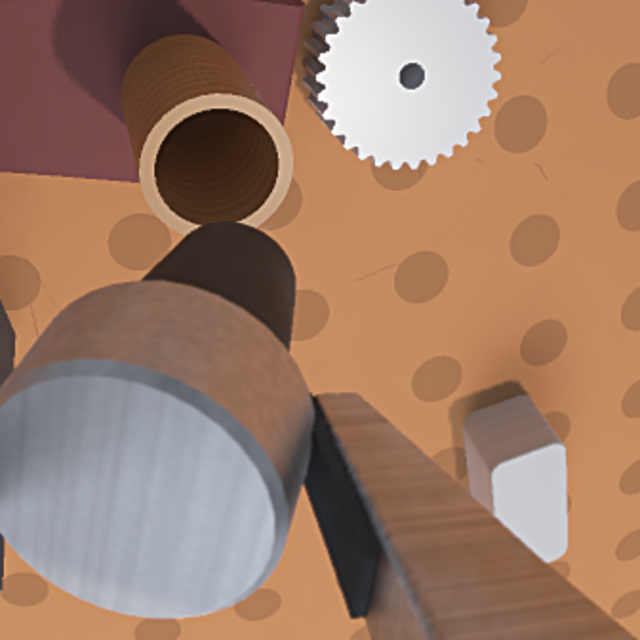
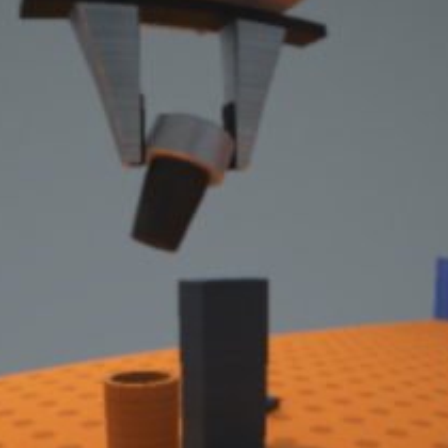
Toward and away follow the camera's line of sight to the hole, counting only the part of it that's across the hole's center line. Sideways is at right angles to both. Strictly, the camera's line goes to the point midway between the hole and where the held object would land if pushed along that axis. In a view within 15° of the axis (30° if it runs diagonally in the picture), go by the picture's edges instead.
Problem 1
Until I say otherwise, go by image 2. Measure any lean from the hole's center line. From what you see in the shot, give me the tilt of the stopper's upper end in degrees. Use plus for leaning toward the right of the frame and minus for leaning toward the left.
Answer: 21°
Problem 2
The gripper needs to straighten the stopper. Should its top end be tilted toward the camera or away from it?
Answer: toward
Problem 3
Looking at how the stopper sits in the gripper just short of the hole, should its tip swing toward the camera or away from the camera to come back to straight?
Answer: Its tip should swing 8° away from the camera.
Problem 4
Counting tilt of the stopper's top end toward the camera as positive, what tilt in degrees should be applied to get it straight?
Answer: 8°
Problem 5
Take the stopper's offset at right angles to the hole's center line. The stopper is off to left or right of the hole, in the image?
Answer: Right
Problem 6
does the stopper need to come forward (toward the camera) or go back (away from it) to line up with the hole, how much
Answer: back, 0.7 mm
